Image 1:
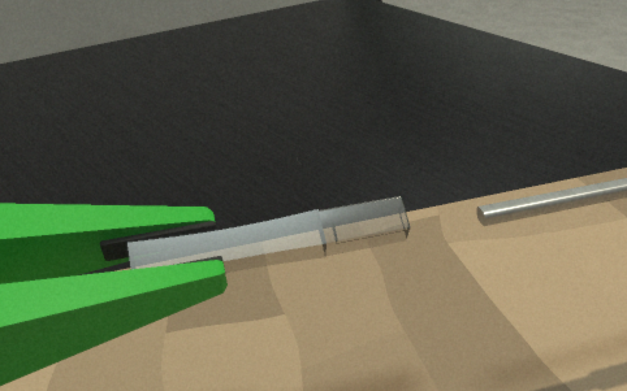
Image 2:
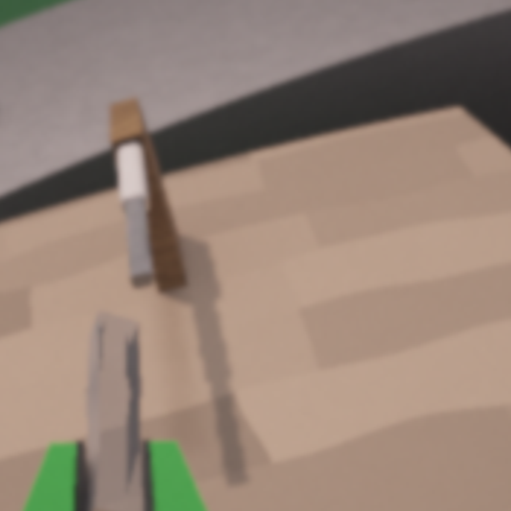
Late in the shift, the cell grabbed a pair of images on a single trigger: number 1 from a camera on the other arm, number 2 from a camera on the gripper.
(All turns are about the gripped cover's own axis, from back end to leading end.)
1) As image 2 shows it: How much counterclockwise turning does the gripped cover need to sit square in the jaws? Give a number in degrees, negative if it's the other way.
20.3
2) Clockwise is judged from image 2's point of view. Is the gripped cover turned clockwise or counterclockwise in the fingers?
Clockwise
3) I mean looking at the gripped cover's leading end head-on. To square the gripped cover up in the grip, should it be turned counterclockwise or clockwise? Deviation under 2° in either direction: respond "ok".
Clockwise
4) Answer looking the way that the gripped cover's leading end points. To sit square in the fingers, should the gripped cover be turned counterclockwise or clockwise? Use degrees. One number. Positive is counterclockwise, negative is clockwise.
20.3
